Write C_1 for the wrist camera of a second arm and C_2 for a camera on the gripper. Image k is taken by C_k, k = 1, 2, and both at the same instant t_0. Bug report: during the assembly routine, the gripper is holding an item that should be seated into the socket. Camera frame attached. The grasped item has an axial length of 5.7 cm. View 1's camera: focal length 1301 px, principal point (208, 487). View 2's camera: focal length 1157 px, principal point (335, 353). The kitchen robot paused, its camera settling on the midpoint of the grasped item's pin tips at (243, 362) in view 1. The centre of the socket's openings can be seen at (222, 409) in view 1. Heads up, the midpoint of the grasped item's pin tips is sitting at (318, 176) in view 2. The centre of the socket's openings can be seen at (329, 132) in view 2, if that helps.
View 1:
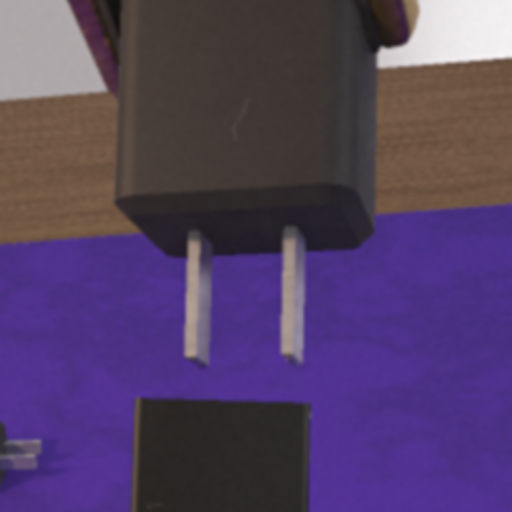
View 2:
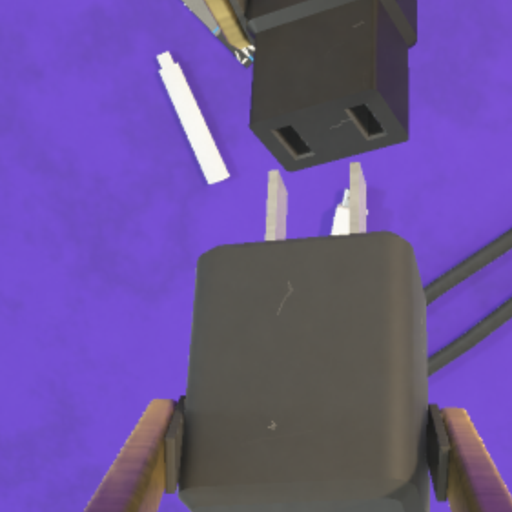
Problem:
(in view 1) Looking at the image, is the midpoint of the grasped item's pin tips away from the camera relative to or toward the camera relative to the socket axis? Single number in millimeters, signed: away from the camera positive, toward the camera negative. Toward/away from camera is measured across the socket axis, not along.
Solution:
1.6

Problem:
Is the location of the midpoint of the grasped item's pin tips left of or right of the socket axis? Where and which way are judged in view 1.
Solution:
right
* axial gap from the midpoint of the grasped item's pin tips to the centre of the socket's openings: 6.5 mm
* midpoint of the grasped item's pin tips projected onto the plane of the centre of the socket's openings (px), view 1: (242, 412)
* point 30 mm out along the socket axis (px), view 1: (228, 182)
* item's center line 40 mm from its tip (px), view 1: (251, 67)
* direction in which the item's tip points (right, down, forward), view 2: [0.02, -0.90, 0.45]

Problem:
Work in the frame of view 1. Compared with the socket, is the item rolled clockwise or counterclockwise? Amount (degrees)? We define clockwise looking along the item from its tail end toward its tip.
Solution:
clockwise, 15°
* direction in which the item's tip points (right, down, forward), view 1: [-0.03, 0.99, -0.11]

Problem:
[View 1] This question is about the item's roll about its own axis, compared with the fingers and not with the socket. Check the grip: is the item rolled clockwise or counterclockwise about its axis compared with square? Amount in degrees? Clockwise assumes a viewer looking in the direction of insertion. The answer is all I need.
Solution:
counterclockwise, 13°

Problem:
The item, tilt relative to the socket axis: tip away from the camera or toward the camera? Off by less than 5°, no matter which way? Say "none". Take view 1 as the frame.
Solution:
none
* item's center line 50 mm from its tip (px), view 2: (308, 478)
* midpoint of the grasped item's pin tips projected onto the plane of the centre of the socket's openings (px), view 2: (319, 142)
